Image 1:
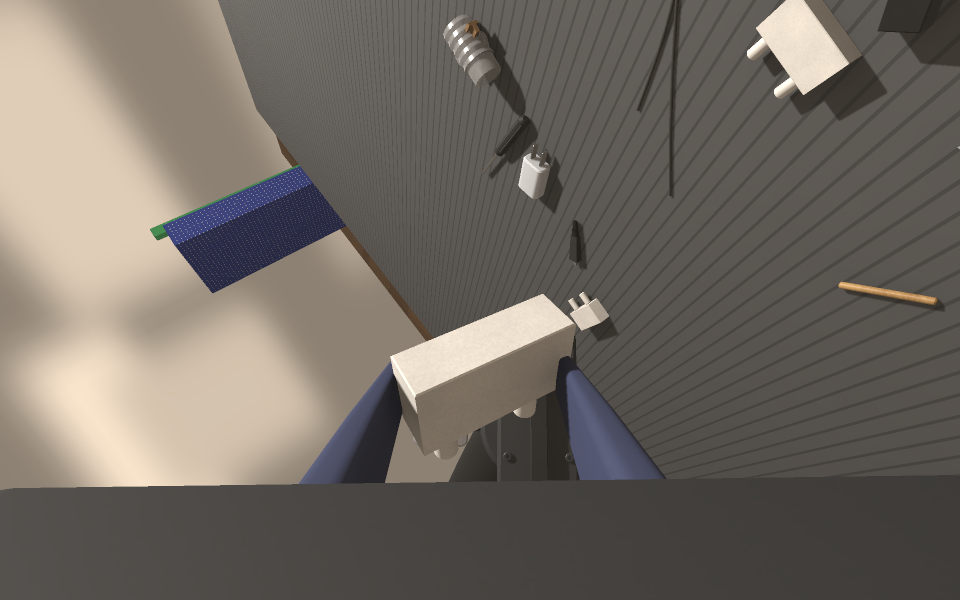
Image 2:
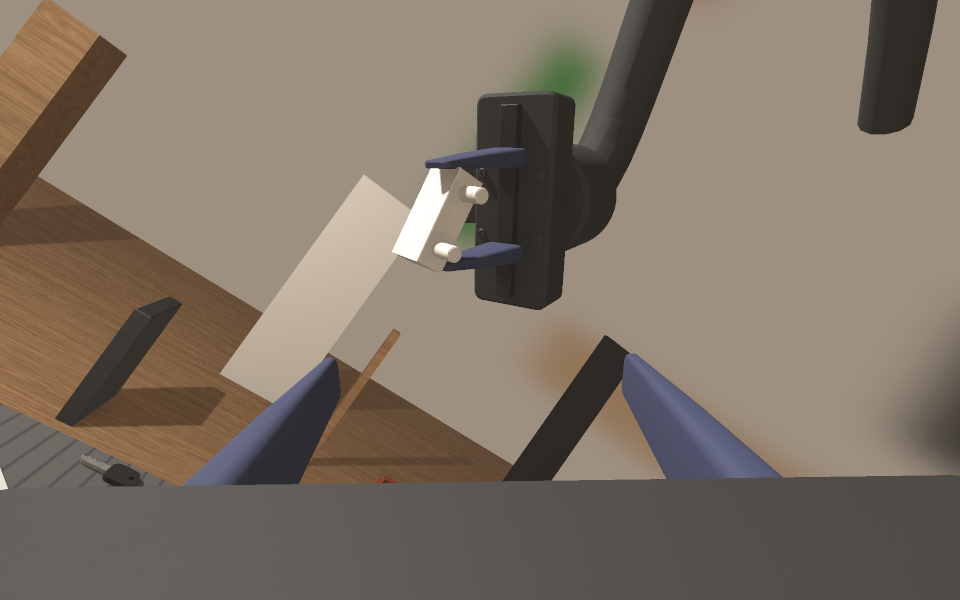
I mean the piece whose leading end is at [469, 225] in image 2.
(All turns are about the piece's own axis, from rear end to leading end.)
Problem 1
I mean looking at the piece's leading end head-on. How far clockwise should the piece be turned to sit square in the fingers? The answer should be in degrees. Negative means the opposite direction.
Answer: -30
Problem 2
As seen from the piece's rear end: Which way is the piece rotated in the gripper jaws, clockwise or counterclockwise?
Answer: counterclockwise
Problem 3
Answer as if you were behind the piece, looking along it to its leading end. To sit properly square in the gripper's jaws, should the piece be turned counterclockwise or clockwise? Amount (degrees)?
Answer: 30° clockwise
